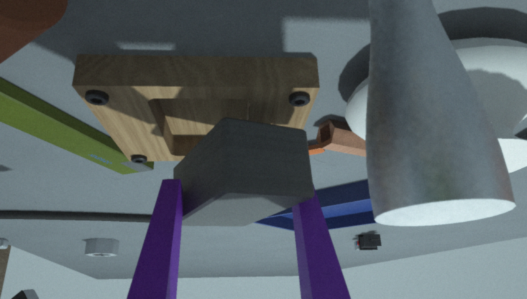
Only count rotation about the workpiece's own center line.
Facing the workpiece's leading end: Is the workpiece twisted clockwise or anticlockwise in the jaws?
anticlockwise
